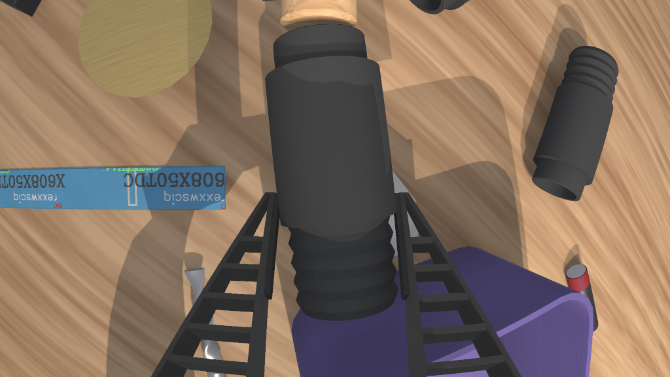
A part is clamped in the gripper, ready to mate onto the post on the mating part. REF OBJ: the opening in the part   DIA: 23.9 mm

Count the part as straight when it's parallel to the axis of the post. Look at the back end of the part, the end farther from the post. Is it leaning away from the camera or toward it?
Toward it
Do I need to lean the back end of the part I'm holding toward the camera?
No.
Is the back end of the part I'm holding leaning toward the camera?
Yes.
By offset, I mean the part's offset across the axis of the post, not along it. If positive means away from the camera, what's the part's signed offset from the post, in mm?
+3 mm
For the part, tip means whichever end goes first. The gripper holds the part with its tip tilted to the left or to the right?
The tip is tilted to the left.
